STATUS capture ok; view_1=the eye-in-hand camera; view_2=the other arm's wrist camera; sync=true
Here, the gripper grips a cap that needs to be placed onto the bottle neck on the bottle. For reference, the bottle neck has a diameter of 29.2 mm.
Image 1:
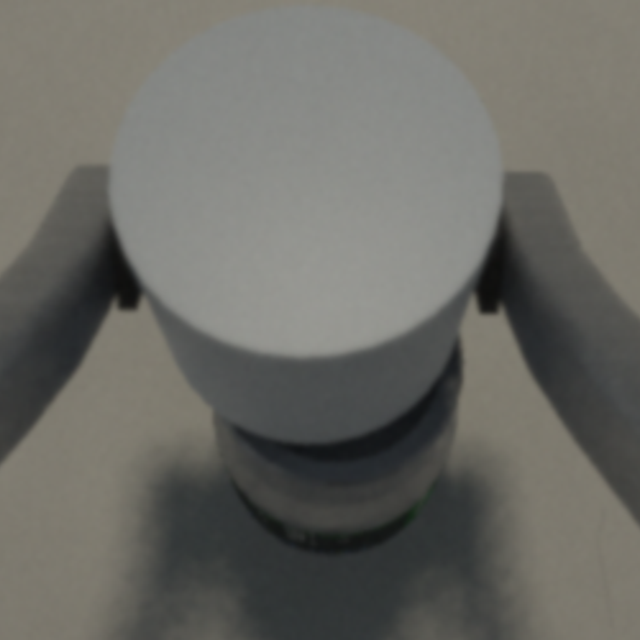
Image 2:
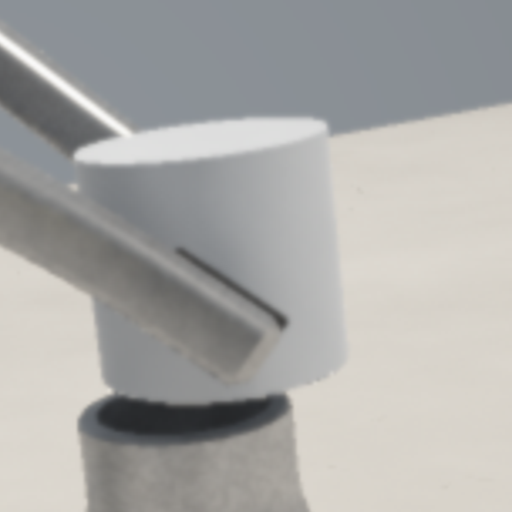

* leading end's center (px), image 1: x=312, y=294
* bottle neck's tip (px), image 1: x=336, y=356
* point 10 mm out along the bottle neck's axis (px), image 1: x=337, y=328
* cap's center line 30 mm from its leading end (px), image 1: x=307, y=175
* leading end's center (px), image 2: x=223, y=366
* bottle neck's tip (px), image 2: x=182, y=406
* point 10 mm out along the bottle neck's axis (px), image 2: x=174, y=337
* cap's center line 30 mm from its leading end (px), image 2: x=199, y=151
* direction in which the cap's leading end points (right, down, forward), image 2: [0.14, 0.97, 0.20]
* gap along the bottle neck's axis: 4.7 mm
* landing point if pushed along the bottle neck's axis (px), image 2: x=227, y=398
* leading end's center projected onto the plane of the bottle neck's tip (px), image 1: x=312, y=308

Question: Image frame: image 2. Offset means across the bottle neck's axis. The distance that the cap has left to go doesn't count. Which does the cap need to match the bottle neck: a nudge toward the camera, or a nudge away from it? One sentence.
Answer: It needs a nudge toward the camera.

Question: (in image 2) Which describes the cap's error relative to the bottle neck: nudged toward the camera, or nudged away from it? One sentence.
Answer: It's nudged away from the camera.

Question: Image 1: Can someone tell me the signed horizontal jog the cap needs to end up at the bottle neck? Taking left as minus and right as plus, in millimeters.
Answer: +2.7 mm

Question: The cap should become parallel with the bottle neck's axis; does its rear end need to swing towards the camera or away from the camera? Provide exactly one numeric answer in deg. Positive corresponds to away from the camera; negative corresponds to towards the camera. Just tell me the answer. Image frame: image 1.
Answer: 0
